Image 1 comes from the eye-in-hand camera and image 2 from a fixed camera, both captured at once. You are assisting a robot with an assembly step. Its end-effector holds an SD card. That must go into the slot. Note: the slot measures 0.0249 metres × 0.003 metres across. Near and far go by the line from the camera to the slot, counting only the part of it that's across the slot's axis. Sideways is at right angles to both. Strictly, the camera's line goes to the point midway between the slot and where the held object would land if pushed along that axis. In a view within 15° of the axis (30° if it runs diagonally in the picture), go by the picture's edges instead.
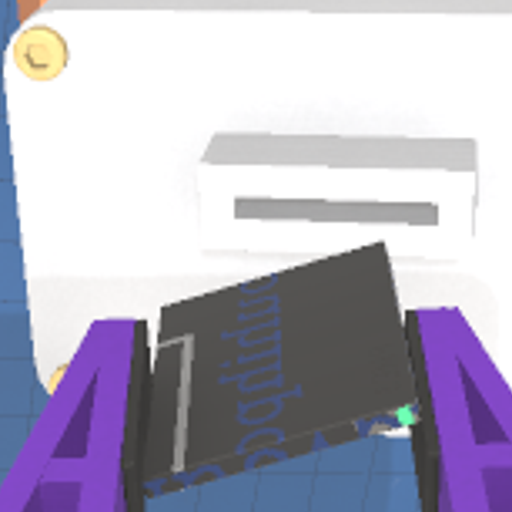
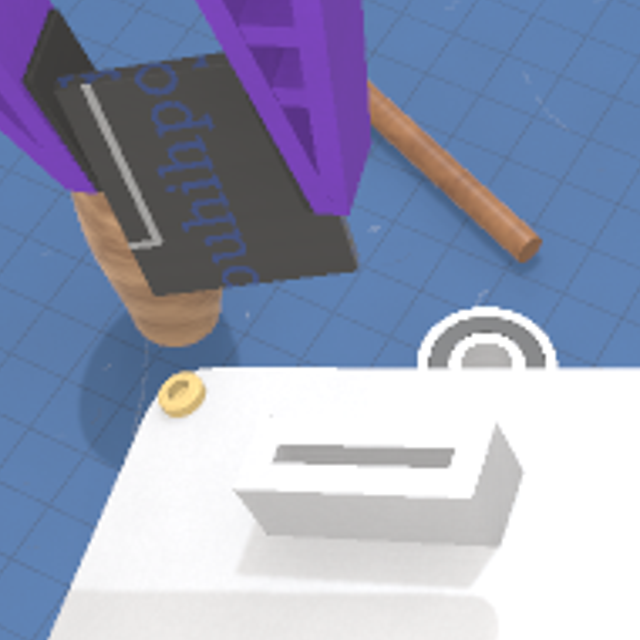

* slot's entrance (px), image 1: x=335, y=211
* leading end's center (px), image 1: x=274, y=281
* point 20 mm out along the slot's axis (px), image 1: x=314, y=286
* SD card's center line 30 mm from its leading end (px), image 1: x=280, y=438
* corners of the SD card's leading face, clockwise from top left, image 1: x=161, y=305, x=383, y=239, x=389, y=257, x=168, y=323
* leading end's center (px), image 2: x=256, y=278
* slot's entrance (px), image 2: x=361, y=455
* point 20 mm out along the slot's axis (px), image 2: x=295, y=354
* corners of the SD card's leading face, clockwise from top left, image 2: x=156, y=284, x=359, y=258, x=359, y=272, x=154, y=298
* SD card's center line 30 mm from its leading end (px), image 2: x=175, y=80
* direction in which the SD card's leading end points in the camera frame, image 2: [0.21, 0.52, 0.83]
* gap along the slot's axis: 28.0 mm
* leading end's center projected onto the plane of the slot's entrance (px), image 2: x=351, y=425
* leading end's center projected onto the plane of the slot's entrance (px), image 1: x=309, y=175
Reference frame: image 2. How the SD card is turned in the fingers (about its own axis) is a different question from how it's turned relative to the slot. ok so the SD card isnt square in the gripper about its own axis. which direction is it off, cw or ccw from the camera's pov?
ccw
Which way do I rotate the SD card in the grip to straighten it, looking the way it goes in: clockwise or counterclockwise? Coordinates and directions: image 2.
clockwise
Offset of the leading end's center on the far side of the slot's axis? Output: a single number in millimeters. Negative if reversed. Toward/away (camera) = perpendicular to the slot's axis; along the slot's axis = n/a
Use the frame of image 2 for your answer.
+5.3
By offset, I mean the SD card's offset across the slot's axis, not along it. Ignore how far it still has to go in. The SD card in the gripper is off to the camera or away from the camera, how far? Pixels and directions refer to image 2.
Away from the camera, 5.3 mm.
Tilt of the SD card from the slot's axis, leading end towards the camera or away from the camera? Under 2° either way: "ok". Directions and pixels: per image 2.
away
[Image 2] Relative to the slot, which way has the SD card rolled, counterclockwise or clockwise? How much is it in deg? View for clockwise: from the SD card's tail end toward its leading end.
counterclockwise, 16.0°
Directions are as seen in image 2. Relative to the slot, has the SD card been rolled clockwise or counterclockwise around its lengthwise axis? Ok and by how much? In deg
counterclockwise, 16.0°
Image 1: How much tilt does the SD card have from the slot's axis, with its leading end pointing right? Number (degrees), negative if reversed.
-8.9
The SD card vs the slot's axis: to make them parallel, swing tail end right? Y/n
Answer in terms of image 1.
no
